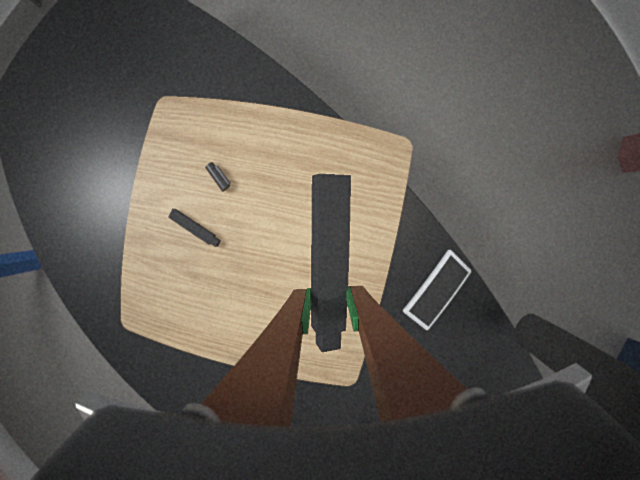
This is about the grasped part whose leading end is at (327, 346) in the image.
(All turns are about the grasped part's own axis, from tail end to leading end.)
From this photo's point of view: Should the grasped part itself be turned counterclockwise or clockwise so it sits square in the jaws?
Clockwise
